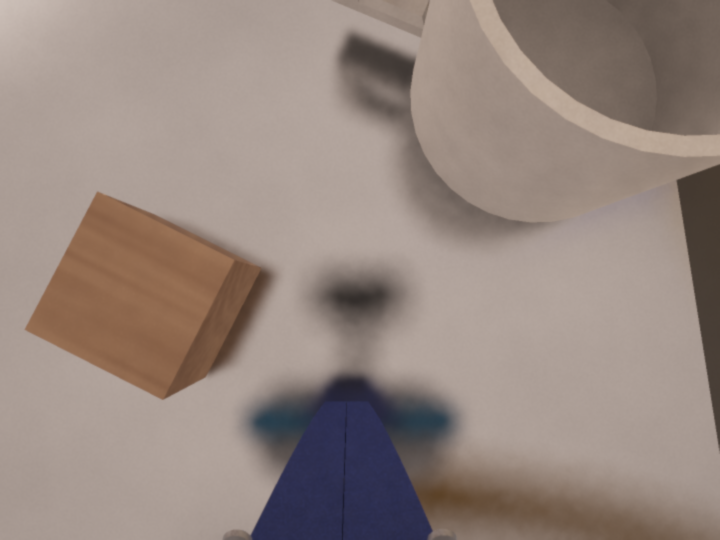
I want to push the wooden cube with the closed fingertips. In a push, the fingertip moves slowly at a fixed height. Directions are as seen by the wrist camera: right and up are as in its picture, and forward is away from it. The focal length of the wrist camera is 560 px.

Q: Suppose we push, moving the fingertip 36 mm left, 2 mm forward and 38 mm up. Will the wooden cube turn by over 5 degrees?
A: Yes

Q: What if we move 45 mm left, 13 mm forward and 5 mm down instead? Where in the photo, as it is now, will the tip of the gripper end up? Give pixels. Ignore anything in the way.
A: (190, 413)

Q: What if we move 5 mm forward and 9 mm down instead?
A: (347, 438)
